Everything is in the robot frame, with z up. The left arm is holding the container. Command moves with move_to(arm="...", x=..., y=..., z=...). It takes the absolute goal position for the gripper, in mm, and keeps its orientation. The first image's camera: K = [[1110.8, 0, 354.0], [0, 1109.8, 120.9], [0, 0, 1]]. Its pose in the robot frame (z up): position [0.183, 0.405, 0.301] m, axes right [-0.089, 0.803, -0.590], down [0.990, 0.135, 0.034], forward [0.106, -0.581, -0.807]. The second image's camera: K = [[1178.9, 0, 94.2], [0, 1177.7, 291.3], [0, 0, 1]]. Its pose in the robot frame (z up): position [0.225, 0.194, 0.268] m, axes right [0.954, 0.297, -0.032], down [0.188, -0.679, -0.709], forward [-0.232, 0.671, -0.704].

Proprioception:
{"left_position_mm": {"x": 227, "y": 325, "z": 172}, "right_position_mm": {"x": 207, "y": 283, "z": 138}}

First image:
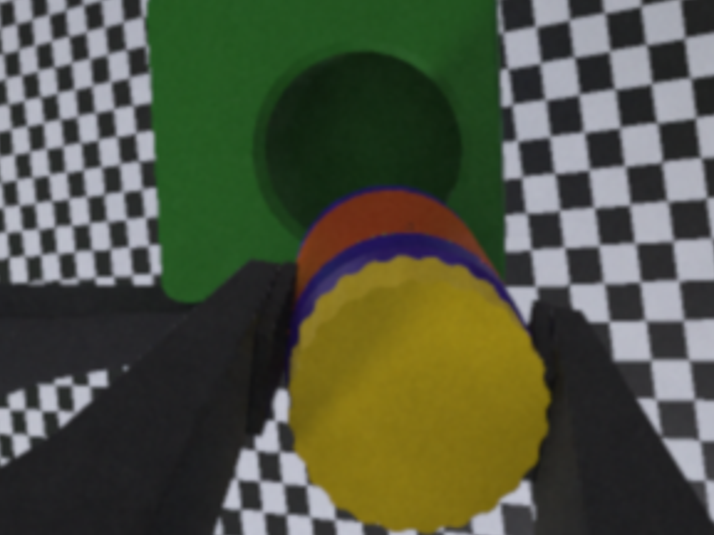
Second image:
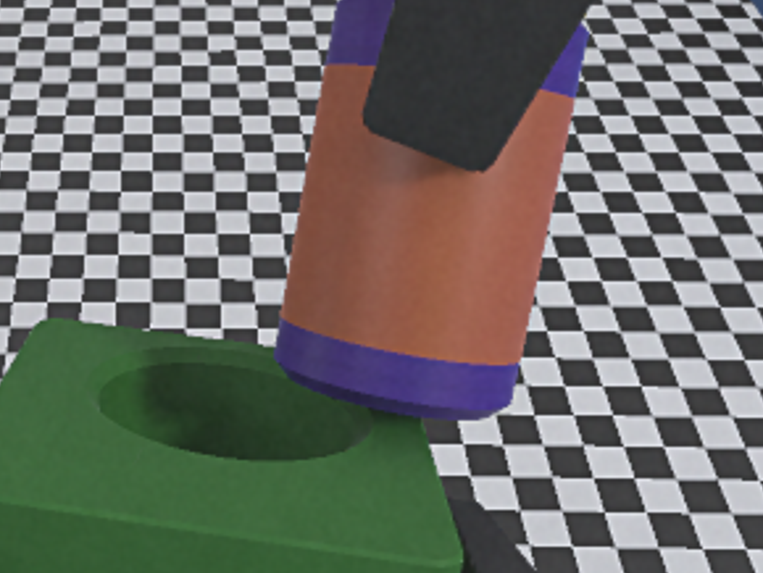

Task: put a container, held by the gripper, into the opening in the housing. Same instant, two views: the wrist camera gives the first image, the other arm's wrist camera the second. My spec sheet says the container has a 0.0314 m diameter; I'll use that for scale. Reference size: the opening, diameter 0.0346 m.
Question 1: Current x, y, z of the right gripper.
{"x": 207, "y": 283, "z": 138}
